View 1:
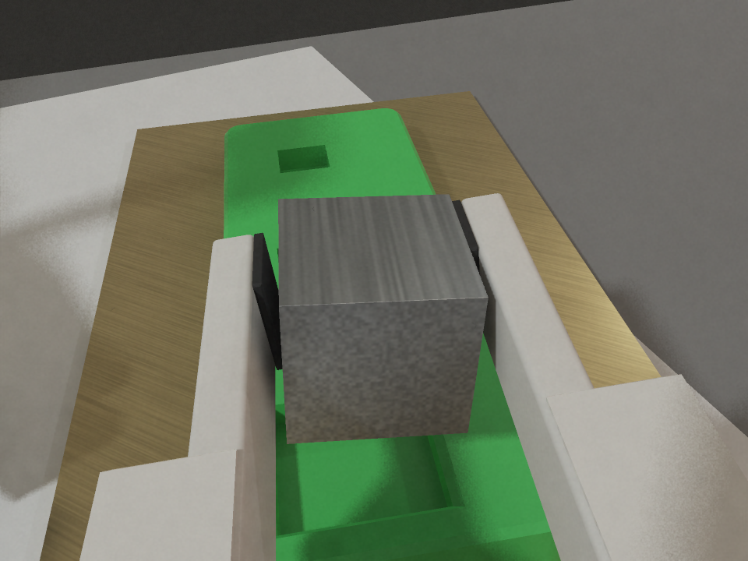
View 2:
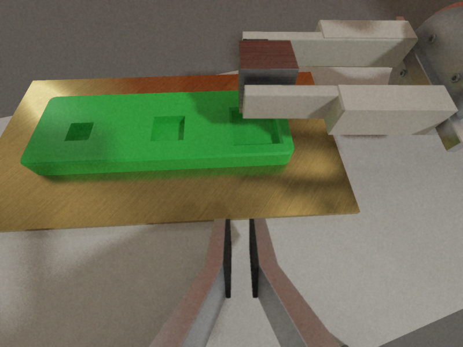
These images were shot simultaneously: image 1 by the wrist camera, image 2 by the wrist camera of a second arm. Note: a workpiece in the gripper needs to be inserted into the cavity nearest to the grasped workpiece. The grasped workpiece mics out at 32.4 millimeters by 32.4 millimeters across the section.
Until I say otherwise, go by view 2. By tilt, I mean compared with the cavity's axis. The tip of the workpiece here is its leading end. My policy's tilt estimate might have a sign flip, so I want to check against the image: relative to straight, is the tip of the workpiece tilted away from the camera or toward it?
The tip is tilted toward the camera.
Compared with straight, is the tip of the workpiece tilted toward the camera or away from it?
The tip is tilted 5° toward the camera.
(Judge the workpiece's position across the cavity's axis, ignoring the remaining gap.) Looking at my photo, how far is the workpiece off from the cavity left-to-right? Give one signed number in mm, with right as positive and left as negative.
+1.8 mm
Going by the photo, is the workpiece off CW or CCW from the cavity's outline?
It's off 3° CW.
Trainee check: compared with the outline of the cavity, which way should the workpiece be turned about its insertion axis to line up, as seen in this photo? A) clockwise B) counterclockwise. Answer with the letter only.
B
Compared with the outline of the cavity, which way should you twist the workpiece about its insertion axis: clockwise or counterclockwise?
Twist it counterclockwise.
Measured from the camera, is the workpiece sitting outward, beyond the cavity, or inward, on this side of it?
Outward
